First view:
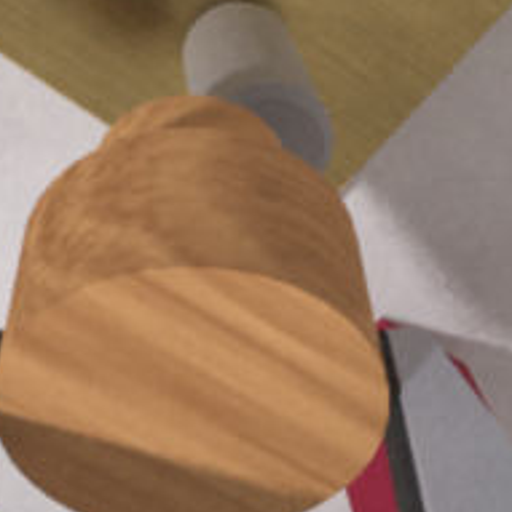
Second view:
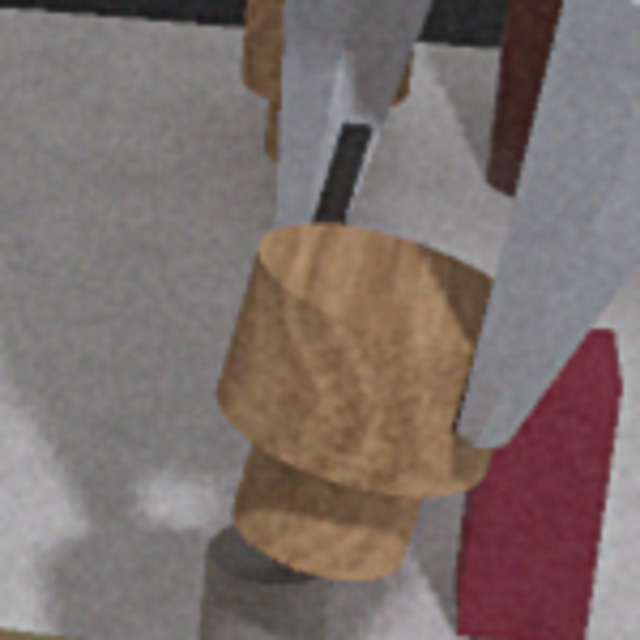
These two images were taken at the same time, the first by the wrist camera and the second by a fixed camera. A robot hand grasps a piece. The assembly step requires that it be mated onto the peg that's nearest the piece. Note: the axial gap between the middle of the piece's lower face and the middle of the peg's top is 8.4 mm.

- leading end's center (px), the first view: (190, 174)
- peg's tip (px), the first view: (269, 149)
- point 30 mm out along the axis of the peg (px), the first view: (300, 244)
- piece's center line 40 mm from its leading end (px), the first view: (190, 368)
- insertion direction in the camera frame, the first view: [-0.07, -0.37, 0.93]
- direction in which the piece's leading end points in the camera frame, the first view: [0.00, -0.52, 0.85]
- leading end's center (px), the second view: (317, 535)
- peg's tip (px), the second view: (271, 543)
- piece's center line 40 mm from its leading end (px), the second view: (384, 325)
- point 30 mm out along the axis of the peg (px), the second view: (287, 387)
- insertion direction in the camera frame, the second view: [-0.10, 0.92, 0.38]
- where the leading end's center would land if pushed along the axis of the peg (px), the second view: (312, 579)
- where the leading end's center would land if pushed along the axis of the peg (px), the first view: (186, 151)

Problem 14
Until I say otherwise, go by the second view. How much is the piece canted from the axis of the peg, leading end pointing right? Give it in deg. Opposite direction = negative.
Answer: -10.4

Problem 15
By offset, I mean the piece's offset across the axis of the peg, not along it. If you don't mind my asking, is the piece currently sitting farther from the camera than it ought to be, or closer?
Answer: closer

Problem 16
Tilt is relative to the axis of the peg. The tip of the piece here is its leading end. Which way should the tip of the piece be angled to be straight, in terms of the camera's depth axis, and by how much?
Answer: Away from the camera, 2.2°

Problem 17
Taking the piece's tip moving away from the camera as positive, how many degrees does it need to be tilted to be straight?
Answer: 2.2°

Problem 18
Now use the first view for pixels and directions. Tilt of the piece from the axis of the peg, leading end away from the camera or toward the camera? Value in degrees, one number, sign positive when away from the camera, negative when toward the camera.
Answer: -8.6

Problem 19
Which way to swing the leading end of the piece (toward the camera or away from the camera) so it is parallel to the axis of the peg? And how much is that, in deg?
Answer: away, 8.6°
